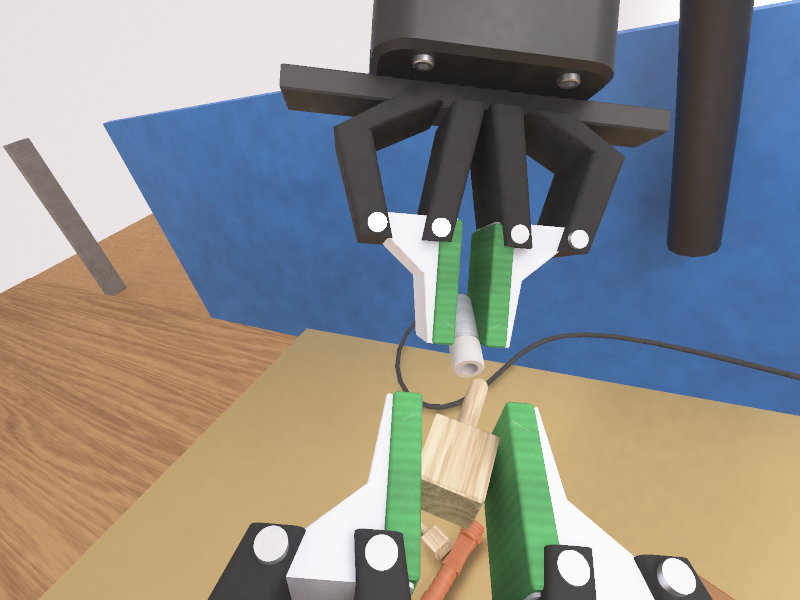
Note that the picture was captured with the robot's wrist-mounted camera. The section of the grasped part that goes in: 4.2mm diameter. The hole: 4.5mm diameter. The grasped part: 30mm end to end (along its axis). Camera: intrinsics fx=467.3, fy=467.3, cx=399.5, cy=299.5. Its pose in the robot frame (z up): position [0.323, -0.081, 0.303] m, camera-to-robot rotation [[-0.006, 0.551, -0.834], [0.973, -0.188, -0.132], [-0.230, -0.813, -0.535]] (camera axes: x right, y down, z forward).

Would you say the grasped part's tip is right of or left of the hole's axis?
right
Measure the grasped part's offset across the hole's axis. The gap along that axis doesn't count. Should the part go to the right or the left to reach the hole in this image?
The left
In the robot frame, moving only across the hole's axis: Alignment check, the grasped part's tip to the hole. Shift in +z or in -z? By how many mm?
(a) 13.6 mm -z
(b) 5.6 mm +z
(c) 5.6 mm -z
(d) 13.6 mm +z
c
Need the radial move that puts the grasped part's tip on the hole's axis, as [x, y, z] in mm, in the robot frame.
[-1.2, -2.2, -5.6]
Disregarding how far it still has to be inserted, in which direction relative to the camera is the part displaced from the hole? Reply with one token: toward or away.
toward
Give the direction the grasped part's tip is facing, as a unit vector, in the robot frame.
[-0.93, 0.37, 0.06]
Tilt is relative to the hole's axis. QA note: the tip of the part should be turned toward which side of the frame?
Left
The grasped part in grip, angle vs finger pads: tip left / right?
right
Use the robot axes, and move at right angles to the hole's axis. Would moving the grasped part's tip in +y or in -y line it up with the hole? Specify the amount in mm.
2.2 mm -y
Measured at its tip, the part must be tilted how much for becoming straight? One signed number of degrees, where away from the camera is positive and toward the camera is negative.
-9°
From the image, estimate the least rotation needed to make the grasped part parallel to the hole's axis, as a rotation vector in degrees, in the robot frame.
[5, 9, 21]
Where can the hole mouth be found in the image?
(468, 369)
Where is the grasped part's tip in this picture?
(480, 380)
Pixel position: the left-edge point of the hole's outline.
(459, 370)
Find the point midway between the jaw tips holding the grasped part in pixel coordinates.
(453, 427)
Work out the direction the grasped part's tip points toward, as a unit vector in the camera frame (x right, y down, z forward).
[0.35, -0.63, 0.70]
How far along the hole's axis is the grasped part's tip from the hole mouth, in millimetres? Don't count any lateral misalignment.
7.6 mm
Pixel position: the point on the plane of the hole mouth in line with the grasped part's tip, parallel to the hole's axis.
(475, 353)
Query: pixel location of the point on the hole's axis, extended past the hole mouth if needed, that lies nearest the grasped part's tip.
(473, 395)
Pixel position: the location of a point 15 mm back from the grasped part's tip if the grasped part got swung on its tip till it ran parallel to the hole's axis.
(492, 442)
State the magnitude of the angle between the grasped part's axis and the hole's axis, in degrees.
23
